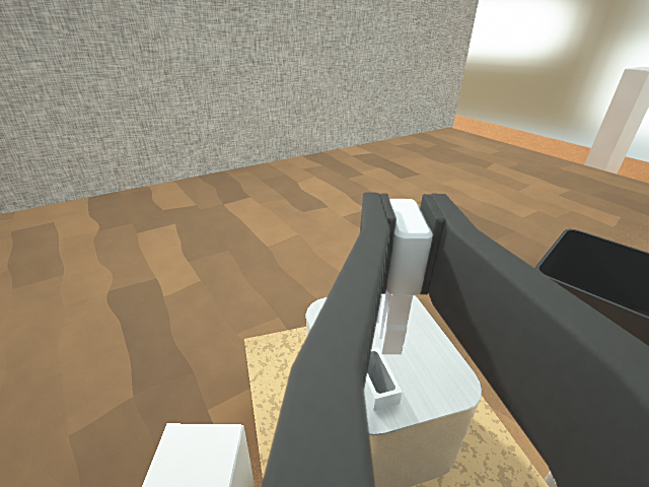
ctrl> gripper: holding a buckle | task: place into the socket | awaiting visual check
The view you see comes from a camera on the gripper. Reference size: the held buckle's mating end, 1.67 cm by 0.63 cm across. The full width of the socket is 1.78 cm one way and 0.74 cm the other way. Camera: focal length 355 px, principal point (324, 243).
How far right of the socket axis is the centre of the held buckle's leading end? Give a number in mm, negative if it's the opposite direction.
1.9
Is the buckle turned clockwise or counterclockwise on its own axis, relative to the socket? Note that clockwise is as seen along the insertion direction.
Clockwise
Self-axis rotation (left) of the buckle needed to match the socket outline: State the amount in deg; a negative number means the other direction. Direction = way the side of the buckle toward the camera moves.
-16
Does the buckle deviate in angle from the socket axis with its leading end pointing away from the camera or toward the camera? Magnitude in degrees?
0°
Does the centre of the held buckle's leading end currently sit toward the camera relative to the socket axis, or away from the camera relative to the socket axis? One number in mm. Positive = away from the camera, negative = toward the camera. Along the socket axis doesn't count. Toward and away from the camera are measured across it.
-1.9
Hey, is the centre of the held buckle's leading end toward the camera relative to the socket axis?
Yes
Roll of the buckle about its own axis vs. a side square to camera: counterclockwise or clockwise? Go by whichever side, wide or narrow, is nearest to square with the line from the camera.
Counterclockwise
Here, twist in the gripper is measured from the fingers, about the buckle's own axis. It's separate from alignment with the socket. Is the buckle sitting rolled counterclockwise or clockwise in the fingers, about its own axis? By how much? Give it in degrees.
0°
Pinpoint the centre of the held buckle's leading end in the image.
(388, 336)
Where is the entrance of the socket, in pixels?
(377, 371)
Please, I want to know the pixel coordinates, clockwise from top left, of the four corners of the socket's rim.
(358, 354), (376, 350), (397, 389), (377, 394)
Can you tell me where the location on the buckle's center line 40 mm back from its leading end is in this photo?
(404, 231)
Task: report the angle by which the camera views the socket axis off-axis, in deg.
39°
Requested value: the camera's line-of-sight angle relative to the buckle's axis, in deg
44°
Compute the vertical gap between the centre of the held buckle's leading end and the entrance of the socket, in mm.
20.5 mm
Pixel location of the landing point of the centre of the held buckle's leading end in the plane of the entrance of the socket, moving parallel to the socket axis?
(381, 376)
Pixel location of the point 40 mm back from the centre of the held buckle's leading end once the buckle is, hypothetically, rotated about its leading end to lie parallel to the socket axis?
(404, 231)
